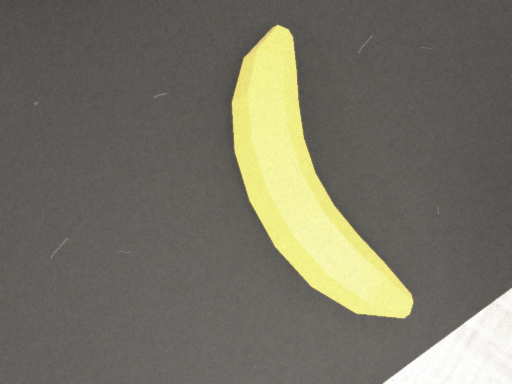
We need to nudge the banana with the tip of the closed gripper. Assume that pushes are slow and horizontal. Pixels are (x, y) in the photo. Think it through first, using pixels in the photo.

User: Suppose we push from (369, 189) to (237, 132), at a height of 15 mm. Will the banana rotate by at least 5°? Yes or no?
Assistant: Center of mass: (297, 180)
Looking along the push, its line passes 10 mm right of the center of mass.
Pushing on the right turns it counterclockwise.
Answer: Yes
